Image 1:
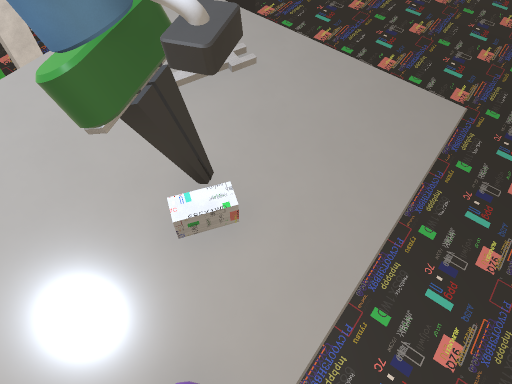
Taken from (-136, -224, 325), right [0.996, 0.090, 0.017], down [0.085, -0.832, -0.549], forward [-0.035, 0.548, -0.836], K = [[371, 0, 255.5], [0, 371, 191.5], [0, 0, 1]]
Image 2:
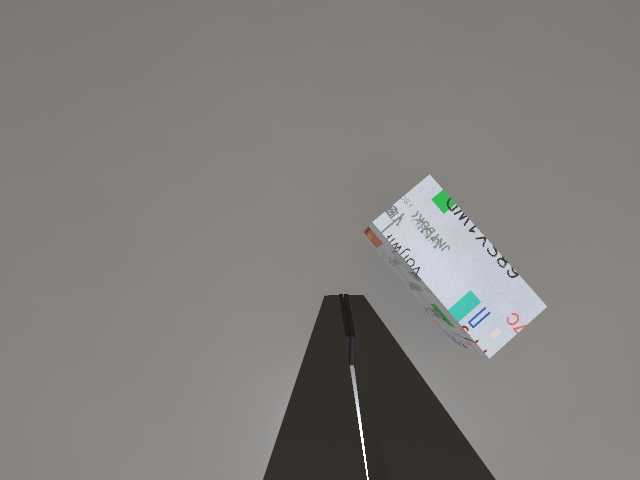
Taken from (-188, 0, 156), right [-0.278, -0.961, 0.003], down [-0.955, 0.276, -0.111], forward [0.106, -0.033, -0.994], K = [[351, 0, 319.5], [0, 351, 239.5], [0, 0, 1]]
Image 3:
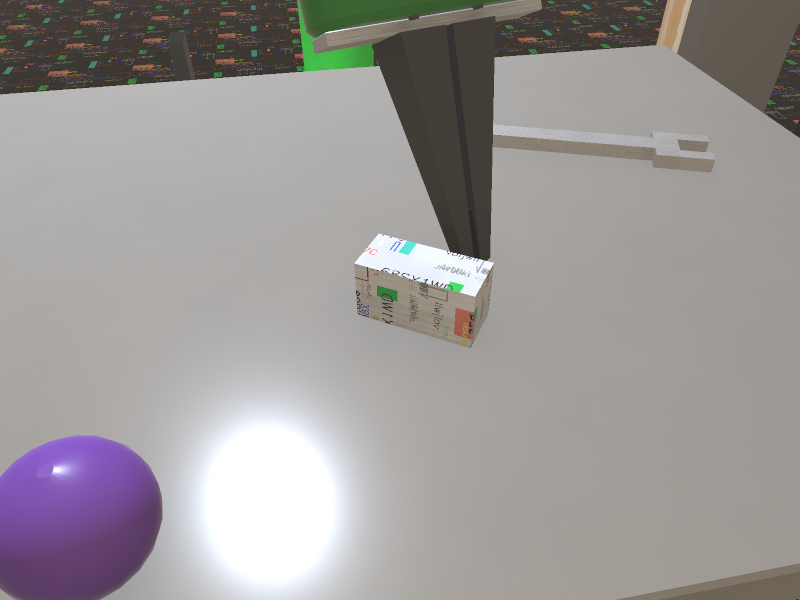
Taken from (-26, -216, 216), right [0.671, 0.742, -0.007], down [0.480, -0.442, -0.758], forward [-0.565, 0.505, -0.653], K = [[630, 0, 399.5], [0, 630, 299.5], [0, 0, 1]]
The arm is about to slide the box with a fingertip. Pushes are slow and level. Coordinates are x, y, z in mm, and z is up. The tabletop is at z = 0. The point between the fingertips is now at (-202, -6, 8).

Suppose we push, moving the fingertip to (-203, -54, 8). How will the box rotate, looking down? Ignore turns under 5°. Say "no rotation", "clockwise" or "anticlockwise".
anticlockwise
